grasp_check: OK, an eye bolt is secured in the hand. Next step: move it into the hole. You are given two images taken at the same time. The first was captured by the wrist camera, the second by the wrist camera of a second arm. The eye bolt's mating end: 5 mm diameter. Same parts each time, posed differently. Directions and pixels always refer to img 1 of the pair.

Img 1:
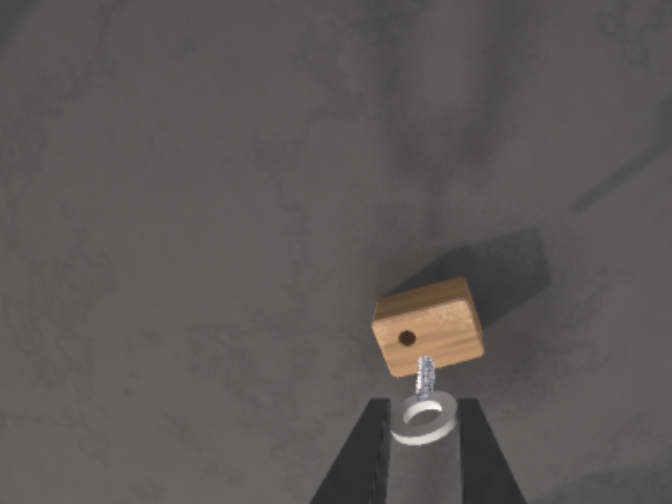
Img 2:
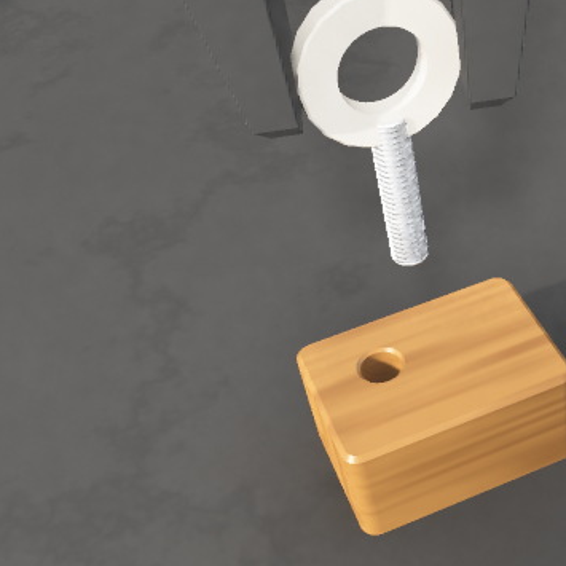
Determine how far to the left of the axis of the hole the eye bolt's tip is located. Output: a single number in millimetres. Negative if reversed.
-7
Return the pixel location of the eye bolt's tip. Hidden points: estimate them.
[426, 362]

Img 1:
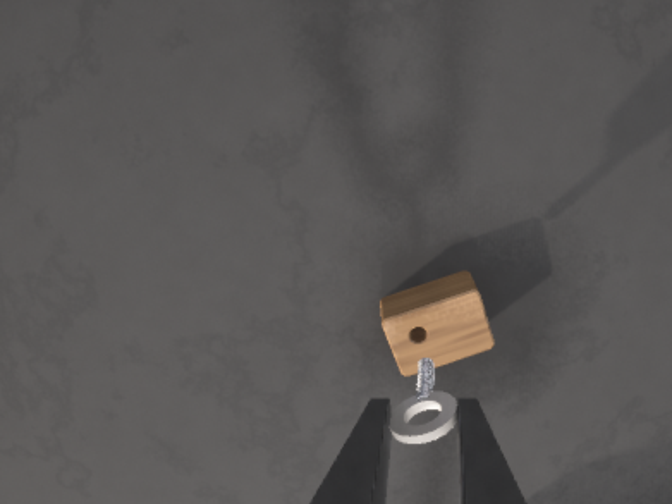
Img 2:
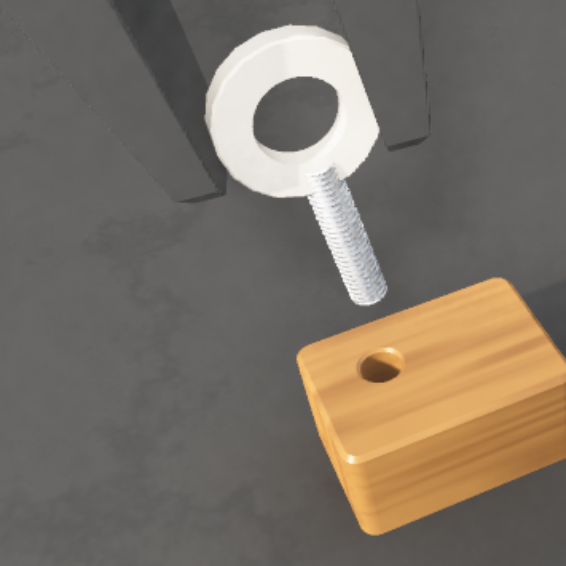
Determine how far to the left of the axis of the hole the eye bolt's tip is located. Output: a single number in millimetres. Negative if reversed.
0
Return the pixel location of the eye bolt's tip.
[426, 363]

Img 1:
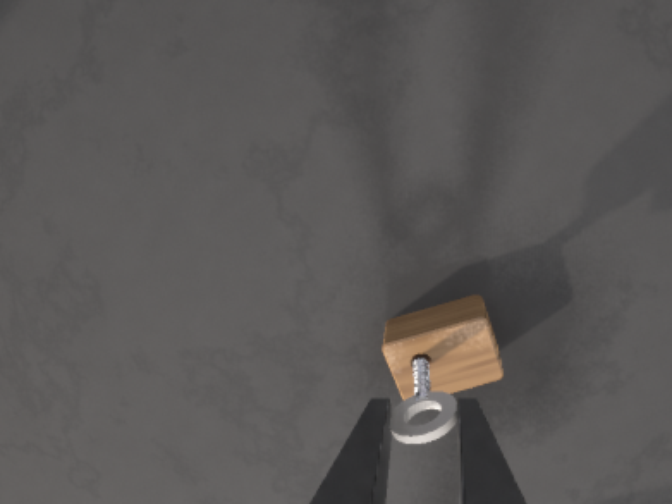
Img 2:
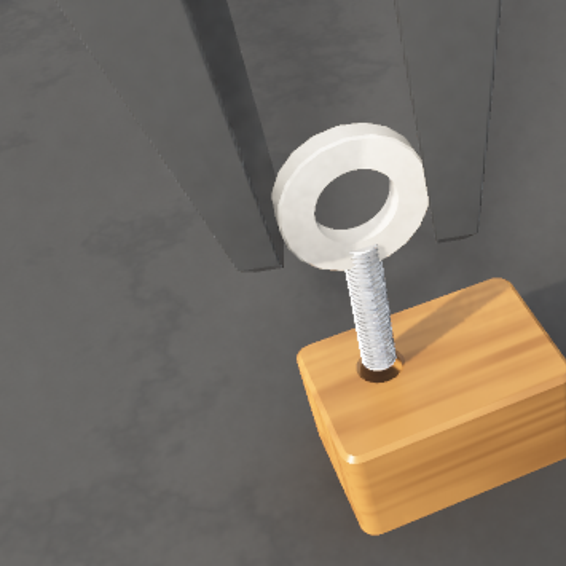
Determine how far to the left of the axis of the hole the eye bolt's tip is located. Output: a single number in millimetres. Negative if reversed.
0
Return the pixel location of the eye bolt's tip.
[421, 364]

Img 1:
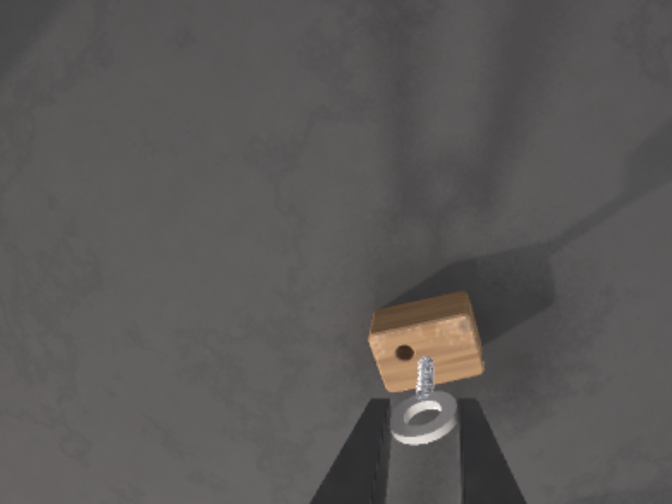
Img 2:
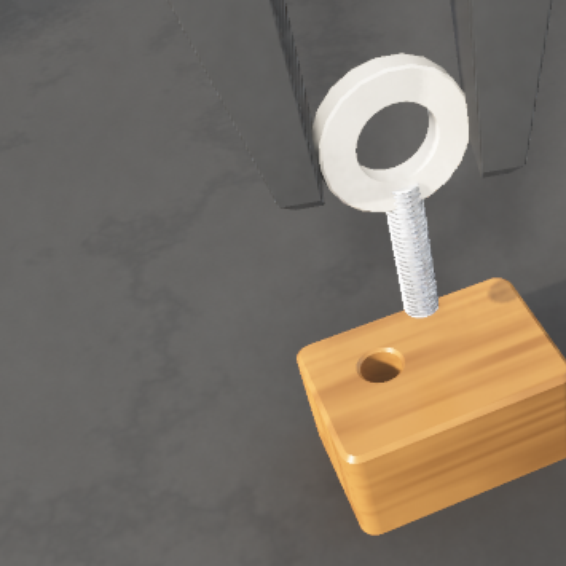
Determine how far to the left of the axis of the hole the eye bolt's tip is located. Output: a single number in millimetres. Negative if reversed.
-7
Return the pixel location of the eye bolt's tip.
[426, 362]
